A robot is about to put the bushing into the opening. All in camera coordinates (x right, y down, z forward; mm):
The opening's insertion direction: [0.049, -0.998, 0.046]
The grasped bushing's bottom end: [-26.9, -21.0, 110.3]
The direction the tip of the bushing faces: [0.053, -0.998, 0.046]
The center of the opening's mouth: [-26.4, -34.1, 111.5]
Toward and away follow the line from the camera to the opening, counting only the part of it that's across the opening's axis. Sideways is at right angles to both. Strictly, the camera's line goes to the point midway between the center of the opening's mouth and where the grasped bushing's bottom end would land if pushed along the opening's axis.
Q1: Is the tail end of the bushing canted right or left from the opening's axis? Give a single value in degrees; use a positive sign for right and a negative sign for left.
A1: 0
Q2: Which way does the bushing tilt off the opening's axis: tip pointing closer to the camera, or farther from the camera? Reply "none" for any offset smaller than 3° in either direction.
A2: none
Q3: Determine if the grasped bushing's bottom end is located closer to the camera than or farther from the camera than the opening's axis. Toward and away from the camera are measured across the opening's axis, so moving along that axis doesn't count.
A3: closer
